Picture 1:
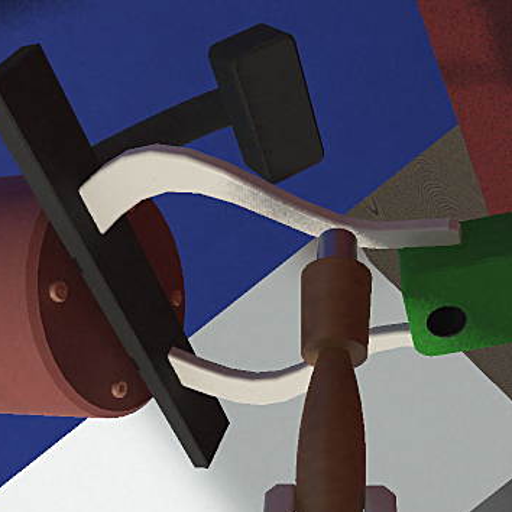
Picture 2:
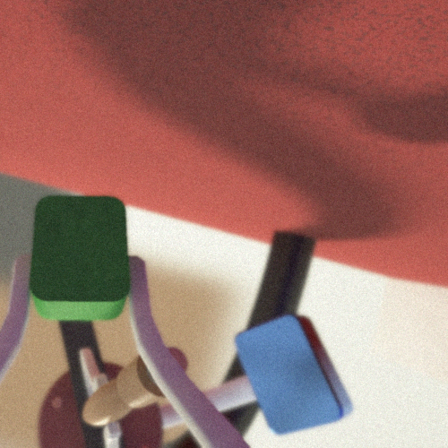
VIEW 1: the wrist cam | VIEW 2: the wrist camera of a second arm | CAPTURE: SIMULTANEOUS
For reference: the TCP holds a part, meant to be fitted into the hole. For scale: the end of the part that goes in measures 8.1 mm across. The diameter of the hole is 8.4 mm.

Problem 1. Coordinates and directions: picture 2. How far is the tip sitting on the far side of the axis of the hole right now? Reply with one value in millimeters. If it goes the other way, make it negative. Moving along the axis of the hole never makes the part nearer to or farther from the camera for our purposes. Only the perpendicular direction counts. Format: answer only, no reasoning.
-8.8
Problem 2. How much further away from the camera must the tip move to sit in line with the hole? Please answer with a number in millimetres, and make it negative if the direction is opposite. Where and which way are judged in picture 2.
8.8
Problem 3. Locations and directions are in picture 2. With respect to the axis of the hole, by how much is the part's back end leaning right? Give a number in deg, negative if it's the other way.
-14
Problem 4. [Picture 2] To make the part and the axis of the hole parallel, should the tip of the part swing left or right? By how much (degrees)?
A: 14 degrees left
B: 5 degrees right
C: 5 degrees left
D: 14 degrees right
A
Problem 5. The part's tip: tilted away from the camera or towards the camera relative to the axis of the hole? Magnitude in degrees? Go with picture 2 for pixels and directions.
11 degrees away
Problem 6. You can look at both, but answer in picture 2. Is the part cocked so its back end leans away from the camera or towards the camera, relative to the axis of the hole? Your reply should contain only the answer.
Towards
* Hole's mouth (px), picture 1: (446, 322)
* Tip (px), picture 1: (337, 240)
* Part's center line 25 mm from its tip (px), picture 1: (334, 347)
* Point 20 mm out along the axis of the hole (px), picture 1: (456, 384)
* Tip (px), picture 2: (174, 361)
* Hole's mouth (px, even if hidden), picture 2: (72, 291)
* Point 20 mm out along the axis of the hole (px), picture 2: (72, 312)
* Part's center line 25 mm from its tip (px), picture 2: (137, 384)
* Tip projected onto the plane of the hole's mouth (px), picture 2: (175, 360)
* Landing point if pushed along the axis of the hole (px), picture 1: (337, 236)
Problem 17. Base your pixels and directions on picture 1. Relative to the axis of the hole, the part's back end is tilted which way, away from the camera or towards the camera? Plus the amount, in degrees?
17 degrees away
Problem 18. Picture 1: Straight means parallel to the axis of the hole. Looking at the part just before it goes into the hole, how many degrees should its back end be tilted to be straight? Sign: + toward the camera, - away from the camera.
+17°
